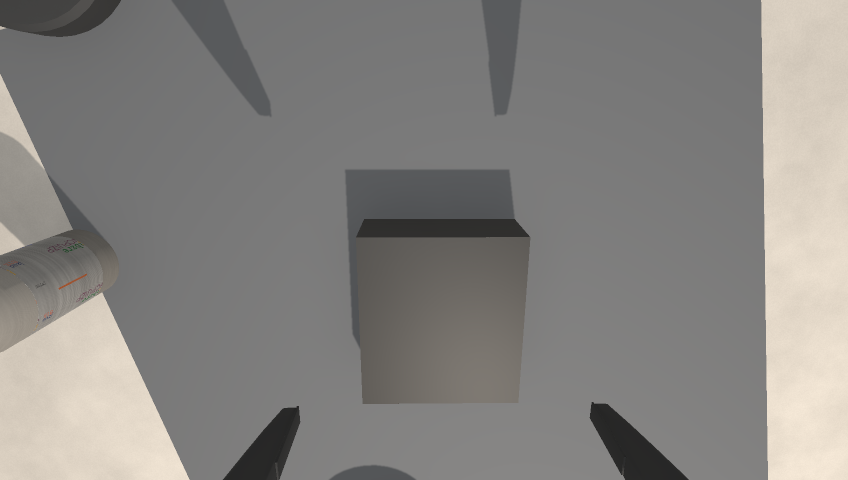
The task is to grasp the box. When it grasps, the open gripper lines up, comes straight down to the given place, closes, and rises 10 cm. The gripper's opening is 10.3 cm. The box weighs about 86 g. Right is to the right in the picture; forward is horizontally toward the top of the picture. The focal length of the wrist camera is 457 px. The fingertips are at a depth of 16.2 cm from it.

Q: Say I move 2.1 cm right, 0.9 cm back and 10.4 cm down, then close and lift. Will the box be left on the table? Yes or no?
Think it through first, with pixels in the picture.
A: Open fingertips: [380, 309] and [558, 307]
Their height above the table: 2.2 cm
Way in: a finger hits the box at [378, 327].
Answer: Yes
